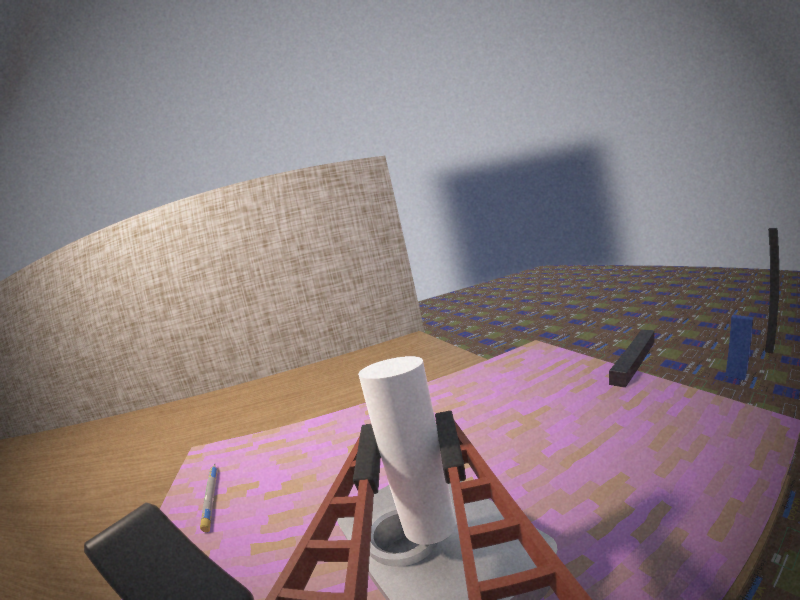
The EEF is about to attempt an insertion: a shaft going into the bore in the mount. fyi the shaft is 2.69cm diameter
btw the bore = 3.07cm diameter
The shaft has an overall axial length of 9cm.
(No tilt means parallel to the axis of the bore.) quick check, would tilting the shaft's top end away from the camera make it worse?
yes
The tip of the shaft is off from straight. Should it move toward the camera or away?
away
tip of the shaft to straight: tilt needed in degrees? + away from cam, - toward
+5.0°
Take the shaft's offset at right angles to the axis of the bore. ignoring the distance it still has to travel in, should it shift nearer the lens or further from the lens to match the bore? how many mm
further from the lens, 11.7 mm
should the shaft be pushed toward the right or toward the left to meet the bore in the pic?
toward the left
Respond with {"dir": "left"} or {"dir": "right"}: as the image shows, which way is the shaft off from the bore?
{"dir": "right"}
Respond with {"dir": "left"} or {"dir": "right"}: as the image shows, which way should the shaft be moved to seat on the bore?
{"dir": "left"}
